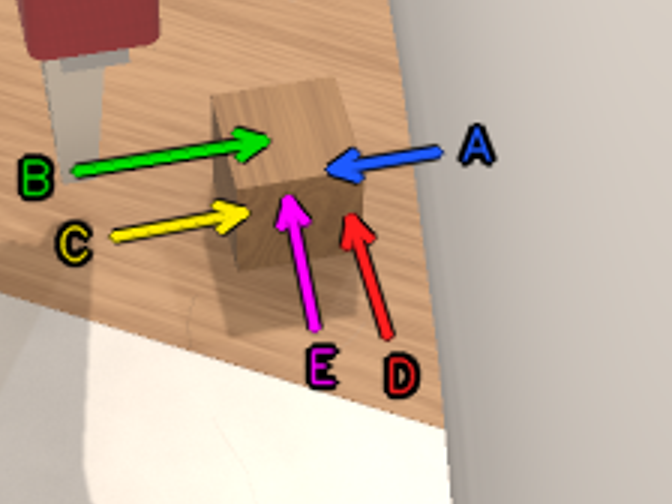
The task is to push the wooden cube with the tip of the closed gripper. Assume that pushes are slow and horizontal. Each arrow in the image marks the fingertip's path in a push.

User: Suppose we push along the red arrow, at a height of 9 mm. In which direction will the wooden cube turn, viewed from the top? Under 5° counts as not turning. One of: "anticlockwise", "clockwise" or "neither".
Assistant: anticlockwise
